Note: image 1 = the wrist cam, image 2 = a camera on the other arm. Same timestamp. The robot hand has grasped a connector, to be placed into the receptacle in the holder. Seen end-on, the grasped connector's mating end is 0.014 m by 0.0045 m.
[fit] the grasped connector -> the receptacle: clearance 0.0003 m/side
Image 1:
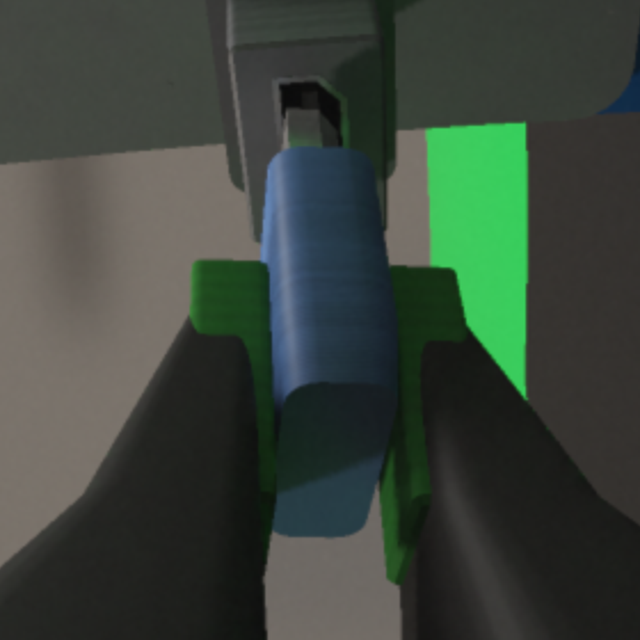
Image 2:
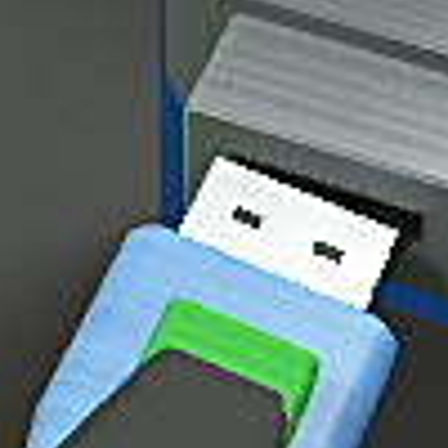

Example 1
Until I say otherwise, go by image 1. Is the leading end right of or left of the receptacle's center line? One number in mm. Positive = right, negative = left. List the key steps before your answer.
Leading end at (305, 172), receptacle at (313, 148)
Gap along the axis ≈ 1.6 mm
Pushed straight in, it lands at (304, 160)
Its miss has a component of 10.6 px left
Scale that way ≈ 11.21 px/mm
Offset = 10.6 / 11.21 = 0.9 mm
Final answer: -0.9
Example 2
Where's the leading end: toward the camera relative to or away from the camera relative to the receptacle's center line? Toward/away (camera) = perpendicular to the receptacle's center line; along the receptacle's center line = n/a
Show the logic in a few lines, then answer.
Image 1: leading end at (305, 172), receptacle at (313, 148)
Image 2: leading end at (302, 210), receptacle at (326, 207)
Let g be the gap along the axis, d the offset away from image 1's camera, and s the offset to the right in image 1
s ≈ -0.9 mm
In image 1 it looks 2.0 mm out along the axis: 0.62 g + 0.79 d + 0.01 s = 2.0
In image 2 it looks -1.5 mm across the axis (right is positive): -0.97 d + 0.26 s = -1.5
Solving: g = 1.6 mm, d = 1.3 mm
Final answer: away
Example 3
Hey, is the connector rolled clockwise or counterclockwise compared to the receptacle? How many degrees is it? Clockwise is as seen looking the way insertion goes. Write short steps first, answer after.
Across its leading end, its midline runs from (280, 171) to (330, 173)
Matched to the receptacle, that would run from (280, 174) to (330, 170)
So it's rolled about 8° clockwise
Final answer: clockwise, 8 degrees
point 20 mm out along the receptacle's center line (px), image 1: (329, 312)
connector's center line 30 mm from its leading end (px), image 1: (326, 447)
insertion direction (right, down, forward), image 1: [0.04, -0.71, 0.70]
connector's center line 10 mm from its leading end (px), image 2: (254, 312)
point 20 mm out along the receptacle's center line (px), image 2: (228, 416)
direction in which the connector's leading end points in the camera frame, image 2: [0.41, -0.63, 0.66]
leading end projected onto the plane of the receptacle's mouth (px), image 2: (310, 194)
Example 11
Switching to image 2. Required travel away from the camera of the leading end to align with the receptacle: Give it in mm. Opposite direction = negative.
0.6
